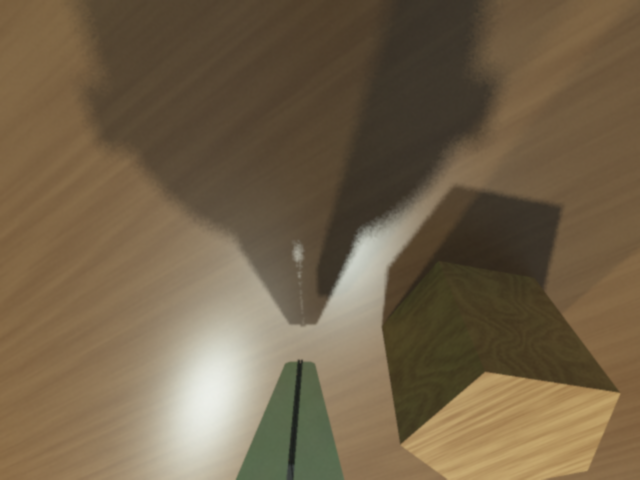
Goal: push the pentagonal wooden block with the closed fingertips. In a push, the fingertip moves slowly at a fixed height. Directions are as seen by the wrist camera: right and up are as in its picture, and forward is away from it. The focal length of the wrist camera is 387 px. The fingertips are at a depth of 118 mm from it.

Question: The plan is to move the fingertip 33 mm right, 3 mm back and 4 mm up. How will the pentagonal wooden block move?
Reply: It slides along with almost no turn.

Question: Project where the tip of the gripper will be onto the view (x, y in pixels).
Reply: (411, 360)

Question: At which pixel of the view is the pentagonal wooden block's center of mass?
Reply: (481, 370)

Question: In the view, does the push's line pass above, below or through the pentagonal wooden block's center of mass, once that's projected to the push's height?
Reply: Through it

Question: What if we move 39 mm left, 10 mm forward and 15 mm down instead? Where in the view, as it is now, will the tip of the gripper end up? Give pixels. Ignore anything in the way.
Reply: (184, 404)
